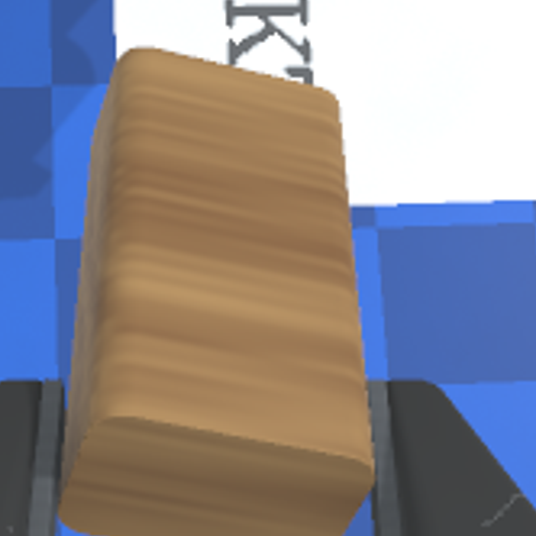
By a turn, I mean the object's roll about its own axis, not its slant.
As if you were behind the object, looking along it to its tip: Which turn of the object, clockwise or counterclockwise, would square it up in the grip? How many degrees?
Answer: Counterclockwise, 17 degrees
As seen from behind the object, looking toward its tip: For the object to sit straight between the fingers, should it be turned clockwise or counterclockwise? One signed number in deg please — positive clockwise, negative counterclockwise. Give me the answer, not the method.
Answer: -17
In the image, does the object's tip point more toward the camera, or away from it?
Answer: Away
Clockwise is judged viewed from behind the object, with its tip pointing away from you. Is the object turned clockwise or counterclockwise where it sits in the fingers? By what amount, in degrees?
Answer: Clockwise, 17 degrees
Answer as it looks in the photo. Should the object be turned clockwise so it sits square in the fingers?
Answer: No
